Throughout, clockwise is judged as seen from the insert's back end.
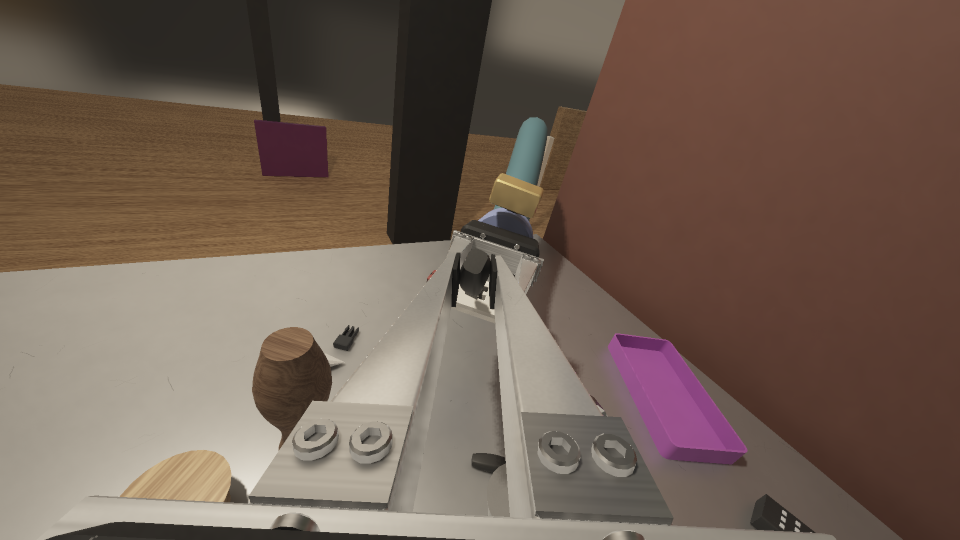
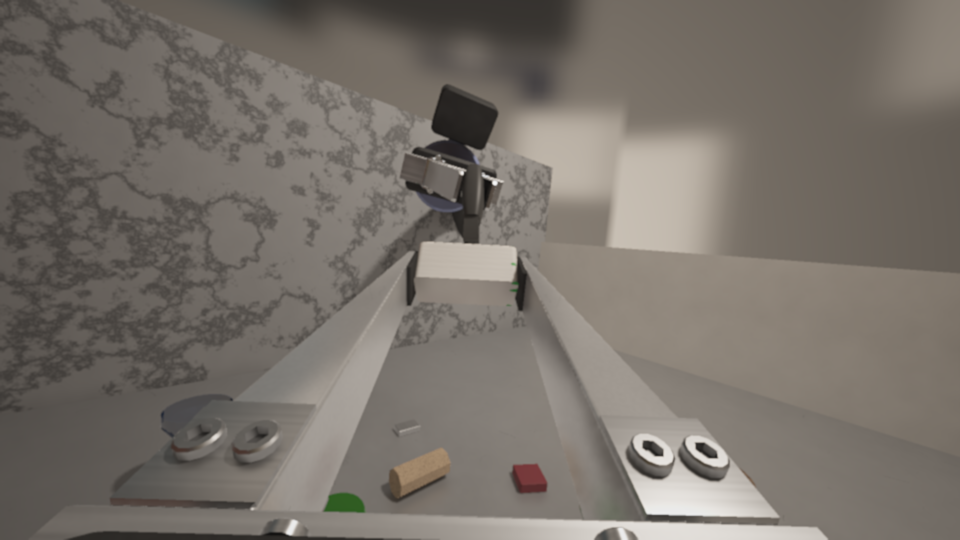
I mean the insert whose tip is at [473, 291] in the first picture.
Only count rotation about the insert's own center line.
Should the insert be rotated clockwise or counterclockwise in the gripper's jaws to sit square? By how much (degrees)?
Counterclockwise, 23°

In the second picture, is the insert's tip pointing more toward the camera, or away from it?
Toward

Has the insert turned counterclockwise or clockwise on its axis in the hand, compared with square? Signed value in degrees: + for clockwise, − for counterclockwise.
+23
